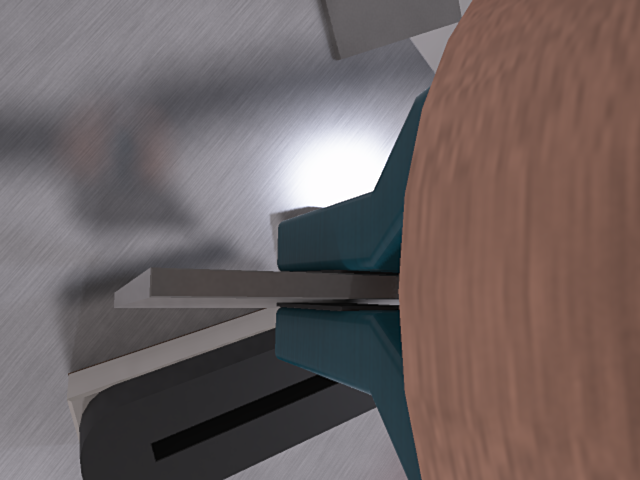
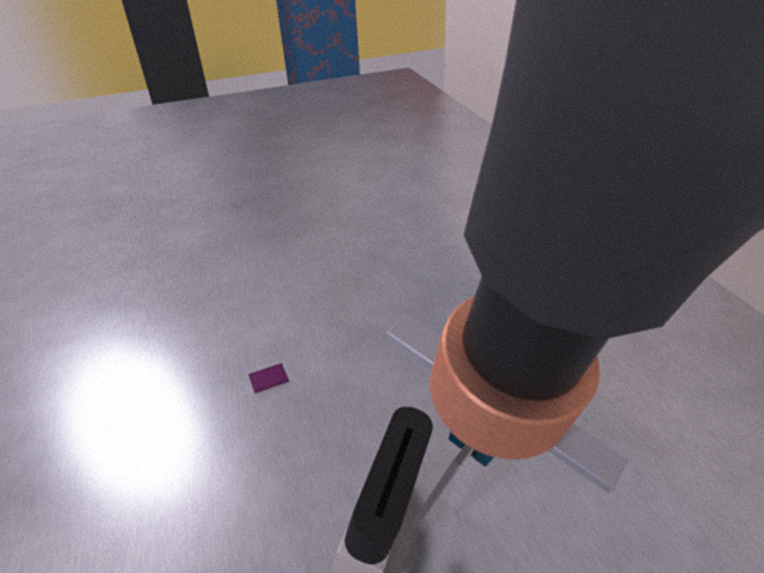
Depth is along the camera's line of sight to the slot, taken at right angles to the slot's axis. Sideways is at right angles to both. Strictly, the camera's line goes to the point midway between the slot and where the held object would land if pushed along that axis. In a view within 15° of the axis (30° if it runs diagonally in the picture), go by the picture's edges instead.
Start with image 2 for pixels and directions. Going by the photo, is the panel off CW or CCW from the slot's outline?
It's off 18° CW.

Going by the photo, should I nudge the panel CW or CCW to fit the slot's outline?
Nudge it 18° CCW.

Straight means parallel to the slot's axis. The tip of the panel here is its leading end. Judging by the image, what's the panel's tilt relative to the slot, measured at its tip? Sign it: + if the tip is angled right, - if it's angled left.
-3°

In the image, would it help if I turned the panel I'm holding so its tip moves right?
Yes

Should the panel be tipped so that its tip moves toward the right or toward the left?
Its tip should move toward the right.

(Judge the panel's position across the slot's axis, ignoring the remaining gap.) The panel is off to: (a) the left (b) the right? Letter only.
b

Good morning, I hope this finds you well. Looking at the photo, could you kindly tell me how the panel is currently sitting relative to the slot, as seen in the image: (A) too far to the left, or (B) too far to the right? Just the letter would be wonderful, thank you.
B

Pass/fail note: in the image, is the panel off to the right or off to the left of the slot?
Off to the right
